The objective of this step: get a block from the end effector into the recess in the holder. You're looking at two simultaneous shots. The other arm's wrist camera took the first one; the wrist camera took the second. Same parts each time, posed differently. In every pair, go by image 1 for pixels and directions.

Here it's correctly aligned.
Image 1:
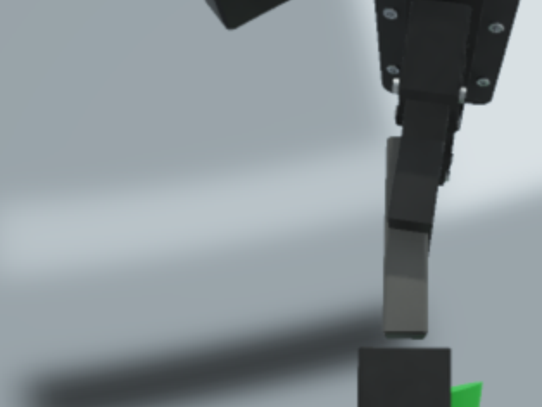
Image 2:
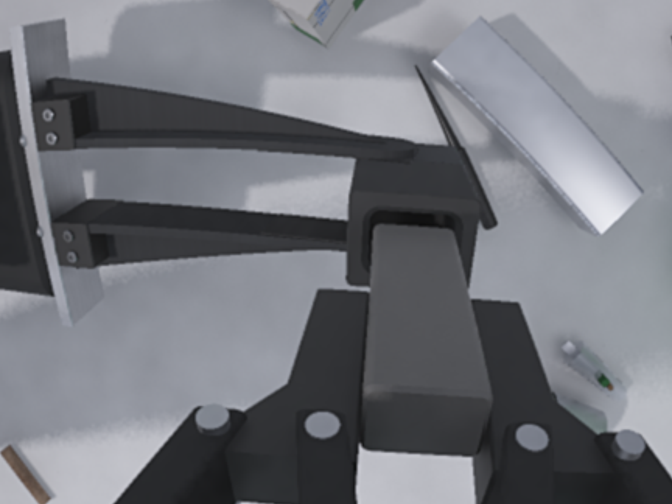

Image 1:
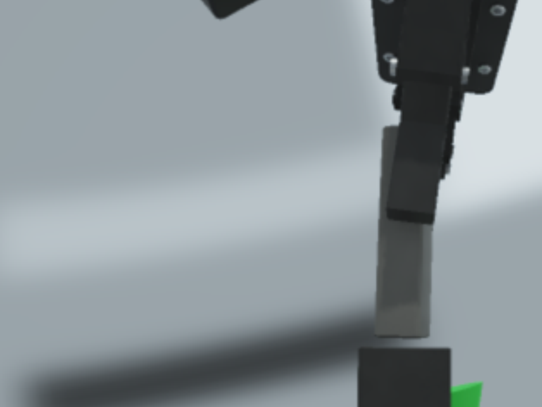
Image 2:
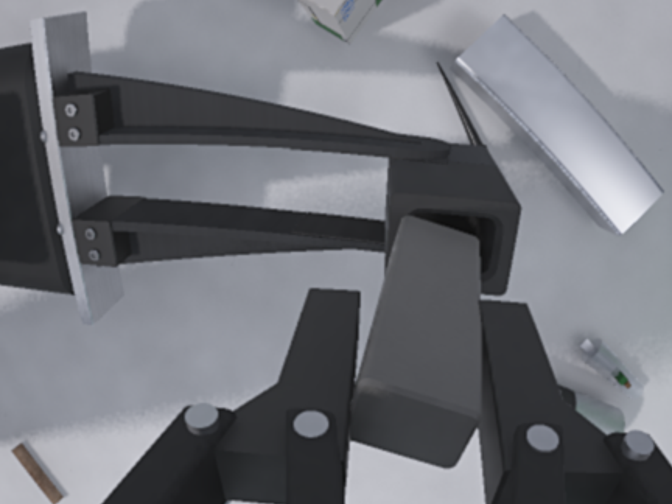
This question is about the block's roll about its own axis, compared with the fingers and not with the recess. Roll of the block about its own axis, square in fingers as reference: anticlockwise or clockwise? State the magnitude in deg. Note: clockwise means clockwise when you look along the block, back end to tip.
Clockwise, 12°

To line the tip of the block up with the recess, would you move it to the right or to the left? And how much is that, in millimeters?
Right, 0.6 mm

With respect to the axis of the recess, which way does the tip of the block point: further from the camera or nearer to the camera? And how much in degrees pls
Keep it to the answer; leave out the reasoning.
Further, 7°
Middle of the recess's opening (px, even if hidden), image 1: [405, 350]

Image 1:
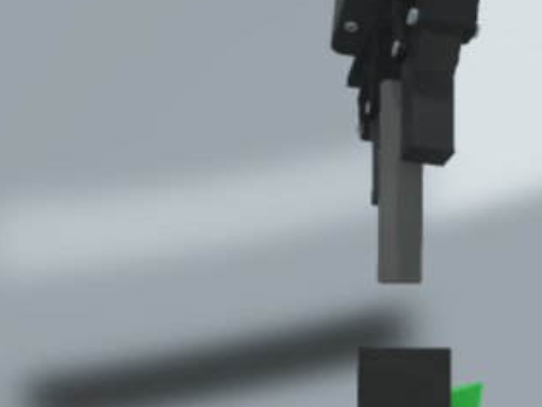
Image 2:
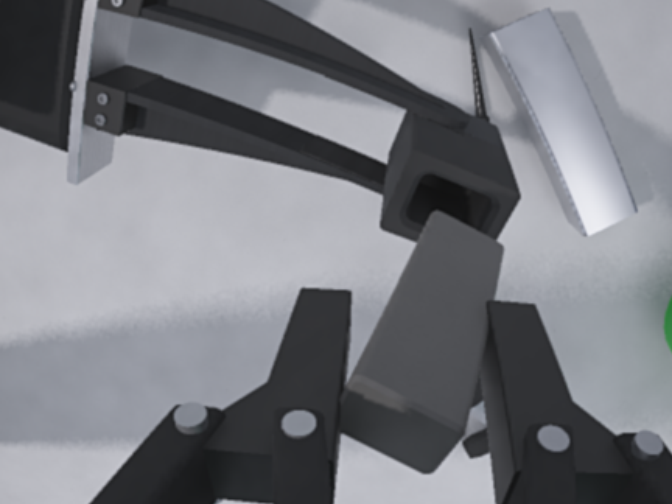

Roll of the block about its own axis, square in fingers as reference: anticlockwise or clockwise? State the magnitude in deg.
Clockwise, 19°

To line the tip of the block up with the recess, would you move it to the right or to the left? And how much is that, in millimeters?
Right, 1.6 mm

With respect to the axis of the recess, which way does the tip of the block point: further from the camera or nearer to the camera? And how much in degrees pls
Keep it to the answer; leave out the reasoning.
Further, 12°
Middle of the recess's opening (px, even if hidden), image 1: [405, 350]

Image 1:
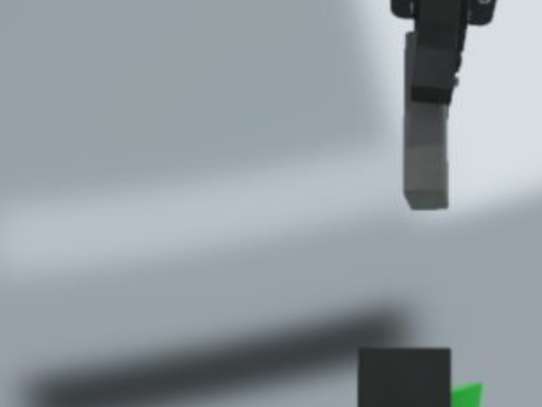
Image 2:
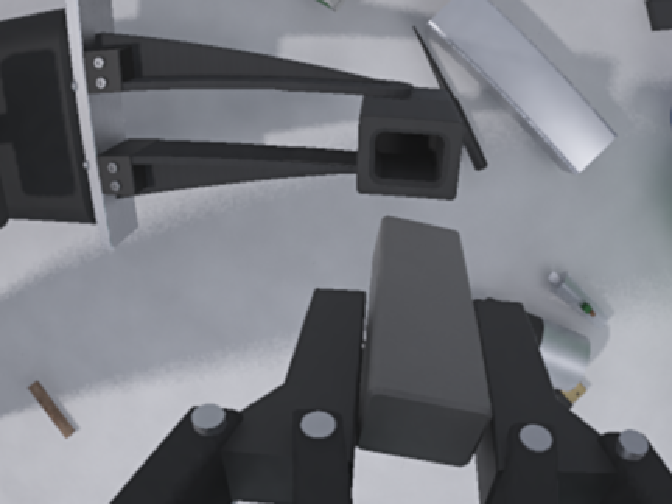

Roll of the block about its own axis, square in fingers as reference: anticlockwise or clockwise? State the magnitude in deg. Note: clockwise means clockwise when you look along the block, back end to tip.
Clockwise, 8°

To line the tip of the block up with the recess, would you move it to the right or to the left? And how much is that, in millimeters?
Left, 6.2 mm

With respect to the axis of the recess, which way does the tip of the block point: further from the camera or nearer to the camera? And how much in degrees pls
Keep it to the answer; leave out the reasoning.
Further, 1°
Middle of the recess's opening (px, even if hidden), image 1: [405, 350]

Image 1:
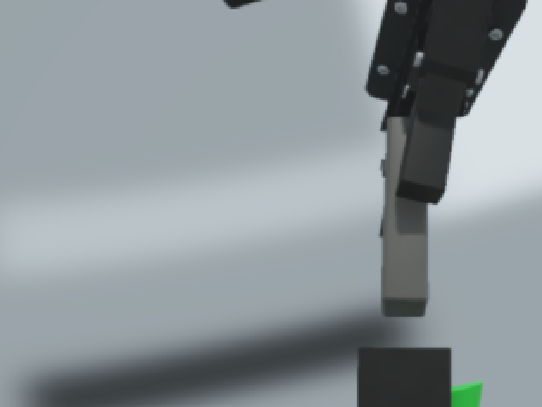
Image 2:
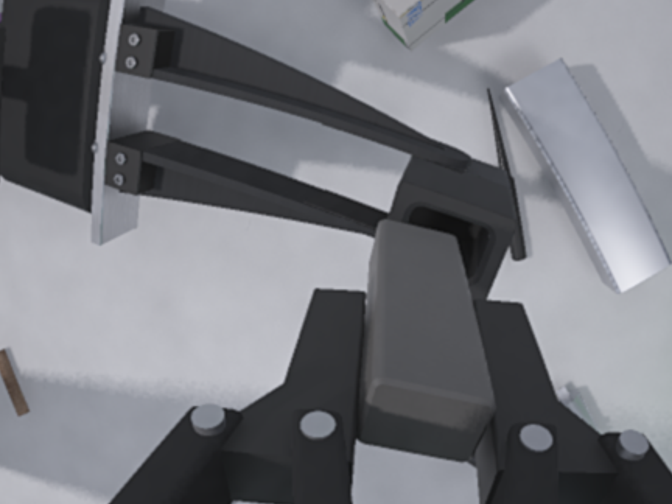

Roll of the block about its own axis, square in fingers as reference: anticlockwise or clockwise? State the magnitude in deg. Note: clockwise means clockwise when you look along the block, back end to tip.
Clockwise, 10°

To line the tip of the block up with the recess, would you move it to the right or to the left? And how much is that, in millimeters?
Right, 0.5 mm

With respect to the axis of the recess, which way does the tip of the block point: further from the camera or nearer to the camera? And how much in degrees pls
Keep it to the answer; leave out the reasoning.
Nearer, 8°
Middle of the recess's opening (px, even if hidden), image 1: [405, 350]

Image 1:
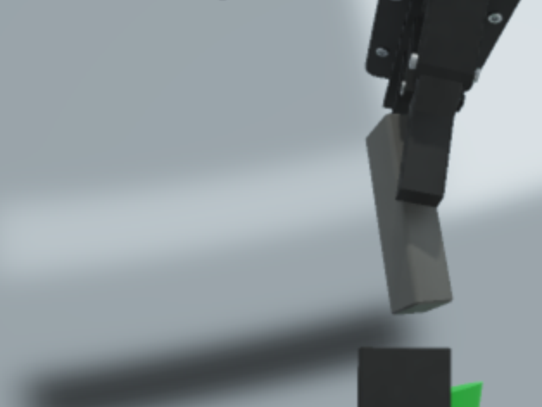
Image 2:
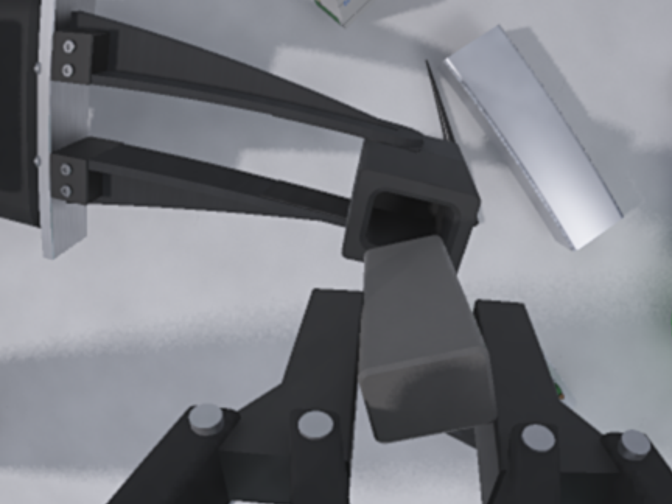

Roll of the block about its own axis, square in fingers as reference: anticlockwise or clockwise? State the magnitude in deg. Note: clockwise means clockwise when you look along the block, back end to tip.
Anticlockwise, 17°

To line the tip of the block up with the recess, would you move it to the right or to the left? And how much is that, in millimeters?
Left, 4.8 mm

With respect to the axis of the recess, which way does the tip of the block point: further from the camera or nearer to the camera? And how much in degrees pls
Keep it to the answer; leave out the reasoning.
Further, 1°
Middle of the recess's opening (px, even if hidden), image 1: [405, 350]
